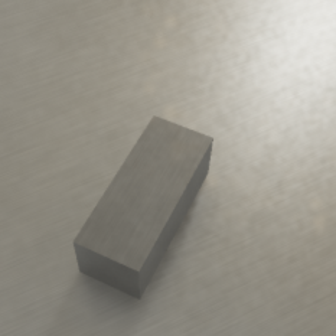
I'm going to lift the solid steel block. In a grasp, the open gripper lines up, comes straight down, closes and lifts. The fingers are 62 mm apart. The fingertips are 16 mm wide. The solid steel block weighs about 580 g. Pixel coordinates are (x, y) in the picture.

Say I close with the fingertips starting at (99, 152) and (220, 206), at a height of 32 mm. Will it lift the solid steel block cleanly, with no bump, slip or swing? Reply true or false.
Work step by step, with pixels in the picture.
Way in: clear.
Between the pads: nothing. They close 3 mm short of it.
Answer: false
